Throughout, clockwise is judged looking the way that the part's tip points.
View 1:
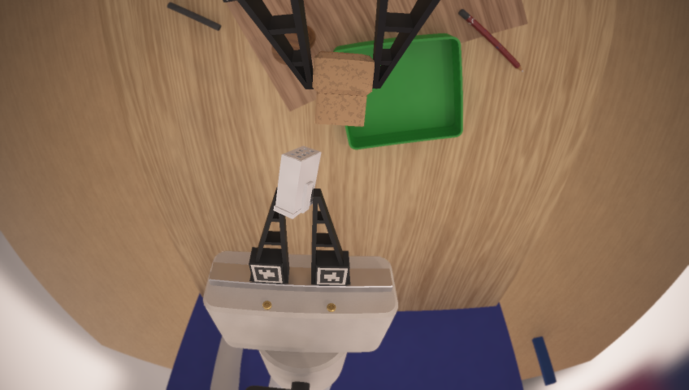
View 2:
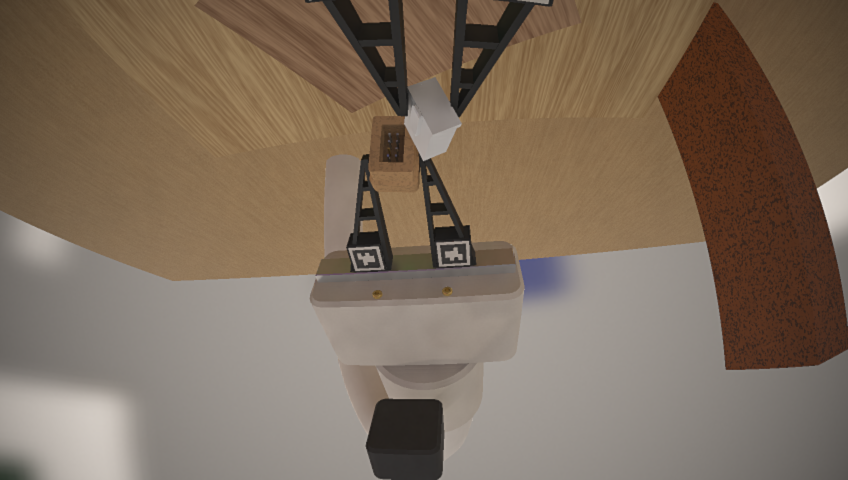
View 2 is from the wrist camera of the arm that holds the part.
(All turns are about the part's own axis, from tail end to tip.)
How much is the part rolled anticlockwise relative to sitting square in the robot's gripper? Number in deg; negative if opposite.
28
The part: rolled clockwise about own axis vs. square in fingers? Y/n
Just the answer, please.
no
